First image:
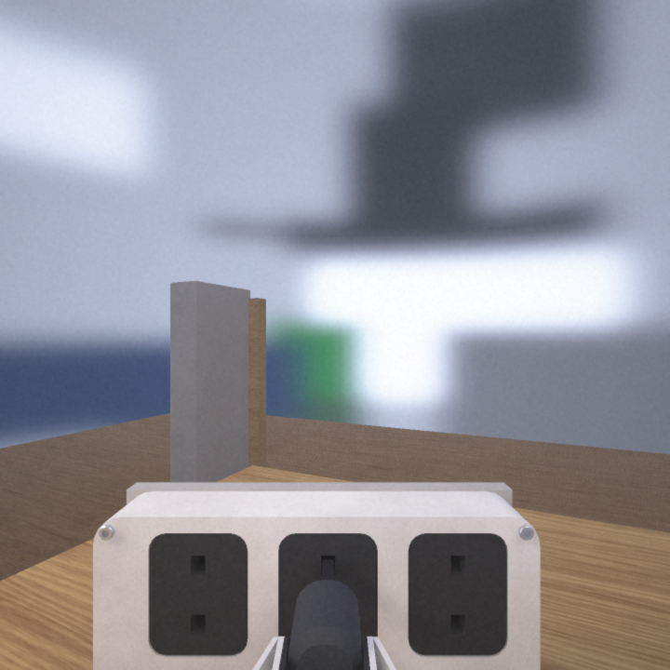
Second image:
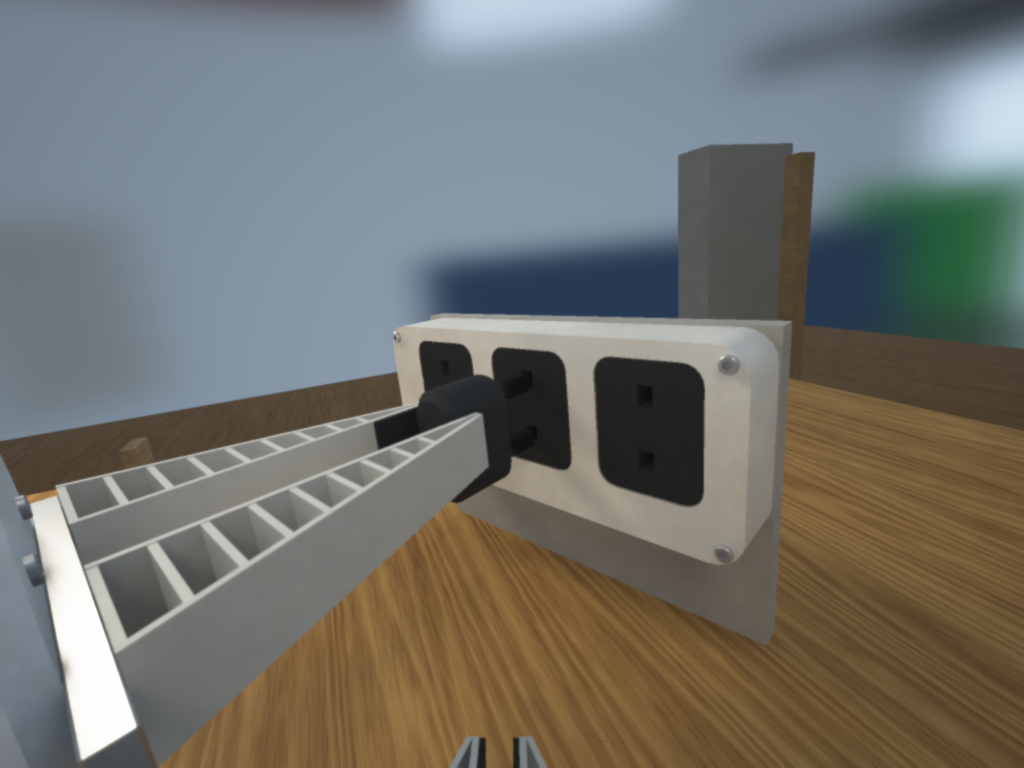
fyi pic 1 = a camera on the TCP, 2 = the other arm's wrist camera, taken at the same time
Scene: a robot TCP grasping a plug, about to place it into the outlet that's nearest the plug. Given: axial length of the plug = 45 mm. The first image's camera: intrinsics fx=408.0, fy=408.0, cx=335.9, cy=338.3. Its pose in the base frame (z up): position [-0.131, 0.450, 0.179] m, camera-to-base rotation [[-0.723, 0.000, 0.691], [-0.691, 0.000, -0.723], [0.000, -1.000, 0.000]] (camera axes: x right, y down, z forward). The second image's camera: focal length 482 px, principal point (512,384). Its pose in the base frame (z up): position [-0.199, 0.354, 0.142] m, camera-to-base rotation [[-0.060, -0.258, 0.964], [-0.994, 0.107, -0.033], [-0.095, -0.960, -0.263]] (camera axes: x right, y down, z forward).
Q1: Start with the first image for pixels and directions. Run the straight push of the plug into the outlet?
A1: Yes. It's lined up and straight, so guide it straight in.
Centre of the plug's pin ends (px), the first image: (328,597)
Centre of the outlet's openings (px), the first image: (327,595)
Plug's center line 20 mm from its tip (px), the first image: (327,636)
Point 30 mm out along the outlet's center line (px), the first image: (325,658)
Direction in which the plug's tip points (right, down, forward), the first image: [0.00, 0.00, 1.00]
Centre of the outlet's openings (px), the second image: (529,408)
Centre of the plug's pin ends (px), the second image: (528,409)
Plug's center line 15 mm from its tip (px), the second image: (500,421)
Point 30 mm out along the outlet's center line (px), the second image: (472,433)
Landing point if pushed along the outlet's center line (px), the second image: (530,408)
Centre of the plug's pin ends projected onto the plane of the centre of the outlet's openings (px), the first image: (328,595)
